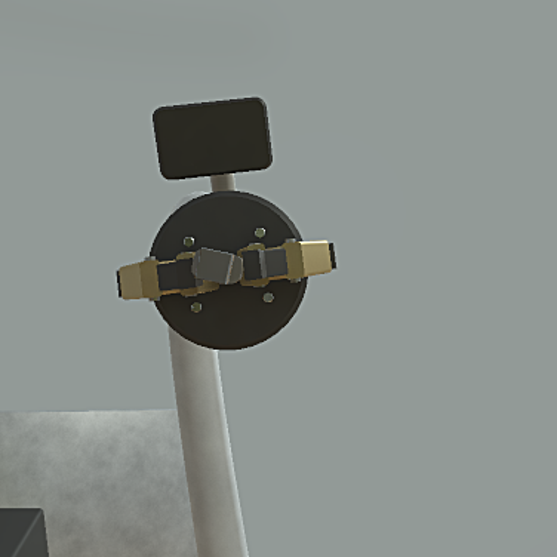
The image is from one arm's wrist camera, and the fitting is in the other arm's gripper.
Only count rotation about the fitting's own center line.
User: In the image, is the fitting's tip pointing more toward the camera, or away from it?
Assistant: Toward
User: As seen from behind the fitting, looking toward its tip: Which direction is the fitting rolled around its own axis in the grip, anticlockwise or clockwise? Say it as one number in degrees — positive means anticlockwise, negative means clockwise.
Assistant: +19
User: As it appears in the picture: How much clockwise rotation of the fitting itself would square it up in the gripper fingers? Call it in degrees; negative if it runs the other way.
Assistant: -19
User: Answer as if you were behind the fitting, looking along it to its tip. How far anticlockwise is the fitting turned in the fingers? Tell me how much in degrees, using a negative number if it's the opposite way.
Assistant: +19
